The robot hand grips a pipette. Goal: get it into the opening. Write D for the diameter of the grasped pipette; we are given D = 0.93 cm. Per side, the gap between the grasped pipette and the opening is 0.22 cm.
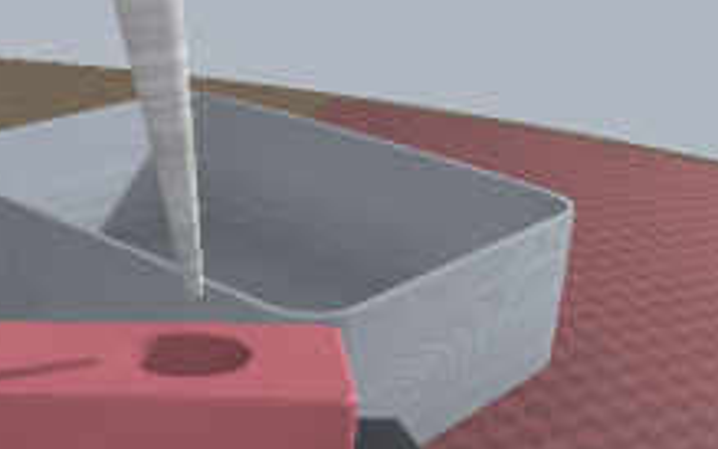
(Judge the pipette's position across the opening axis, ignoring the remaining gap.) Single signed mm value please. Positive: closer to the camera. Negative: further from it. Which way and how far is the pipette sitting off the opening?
-2.5
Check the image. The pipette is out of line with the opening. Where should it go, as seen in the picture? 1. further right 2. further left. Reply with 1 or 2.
2
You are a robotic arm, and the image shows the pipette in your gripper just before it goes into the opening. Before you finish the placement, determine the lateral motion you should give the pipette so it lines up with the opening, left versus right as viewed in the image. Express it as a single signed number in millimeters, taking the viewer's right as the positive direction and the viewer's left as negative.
-0.7 mm
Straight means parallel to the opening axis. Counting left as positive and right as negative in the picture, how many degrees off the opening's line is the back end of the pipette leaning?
8°
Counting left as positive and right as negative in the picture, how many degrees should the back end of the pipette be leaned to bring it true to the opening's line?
-8°
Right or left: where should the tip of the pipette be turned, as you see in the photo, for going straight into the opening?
left
